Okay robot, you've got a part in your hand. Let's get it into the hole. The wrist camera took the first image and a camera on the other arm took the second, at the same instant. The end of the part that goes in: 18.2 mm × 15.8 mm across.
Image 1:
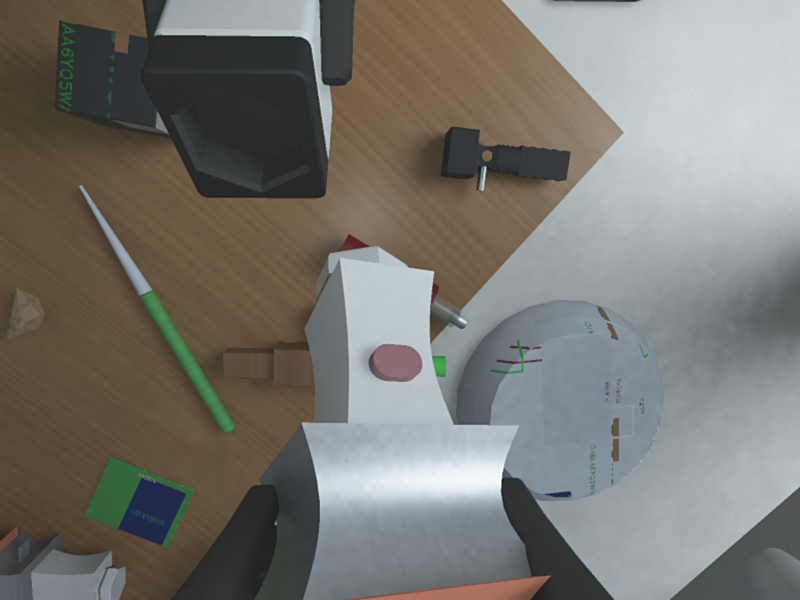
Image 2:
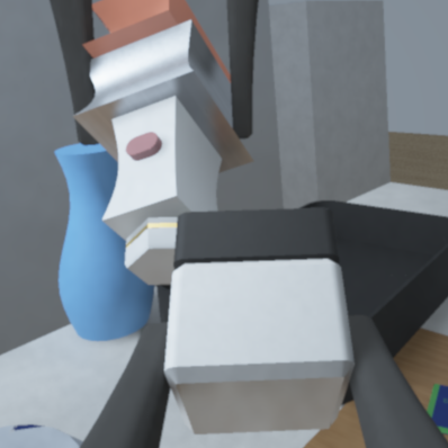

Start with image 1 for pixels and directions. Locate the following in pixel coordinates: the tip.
(361, 271)

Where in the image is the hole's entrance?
(245, 144)

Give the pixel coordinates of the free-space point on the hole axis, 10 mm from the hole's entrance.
(236, 191)

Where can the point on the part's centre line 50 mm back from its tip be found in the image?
(381, 557)

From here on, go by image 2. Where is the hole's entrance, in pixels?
(256, 253)

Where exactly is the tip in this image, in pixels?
(169, 266)

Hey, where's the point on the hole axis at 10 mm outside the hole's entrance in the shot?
(255, 203)

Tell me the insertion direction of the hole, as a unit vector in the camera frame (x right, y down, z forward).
[0.04, 0.74, -0.67]

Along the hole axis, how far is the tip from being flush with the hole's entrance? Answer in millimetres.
10.1 mm

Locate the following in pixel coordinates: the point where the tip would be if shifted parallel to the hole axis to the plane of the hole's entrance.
(165, 313)

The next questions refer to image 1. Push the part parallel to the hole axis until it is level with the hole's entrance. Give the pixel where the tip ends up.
(363, 229)

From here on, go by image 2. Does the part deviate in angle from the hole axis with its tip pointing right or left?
right

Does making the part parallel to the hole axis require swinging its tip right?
no

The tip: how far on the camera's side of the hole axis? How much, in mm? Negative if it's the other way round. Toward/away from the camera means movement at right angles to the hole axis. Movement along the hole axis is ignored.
-23.9

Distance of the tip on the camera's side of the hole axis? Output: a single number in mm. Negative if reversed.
-23.9

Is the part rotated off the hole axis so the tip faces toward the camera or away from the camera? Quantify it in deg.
toward, 1 degree

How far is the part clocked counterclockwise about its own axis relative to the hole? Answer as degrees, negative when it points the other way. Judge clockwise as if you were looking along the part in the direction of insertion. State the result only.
-21

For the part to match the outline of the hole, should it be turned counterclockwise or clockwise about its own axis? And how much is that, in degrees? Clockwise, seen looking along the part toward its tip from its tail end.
counterclockwise, 21 degrees

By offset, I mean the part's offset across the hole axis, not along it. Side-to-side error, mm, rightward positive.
-15.9 mm
